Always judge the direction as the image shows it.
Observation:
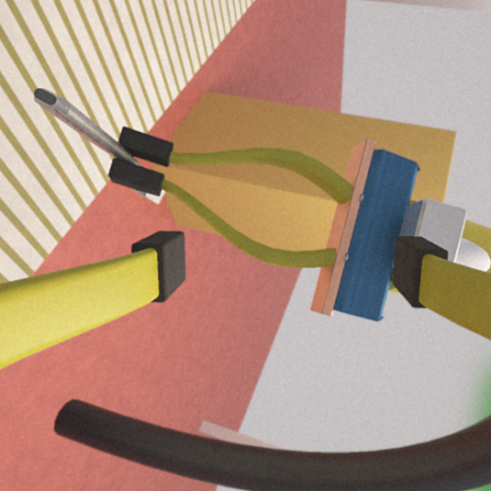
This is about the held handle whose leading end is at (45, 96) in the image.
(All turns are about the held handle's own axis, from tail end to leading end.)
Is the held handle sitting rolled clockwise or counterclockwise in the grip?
Clockwise
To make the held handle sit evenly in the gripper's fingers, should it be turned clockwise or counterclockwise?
Counterclockwise
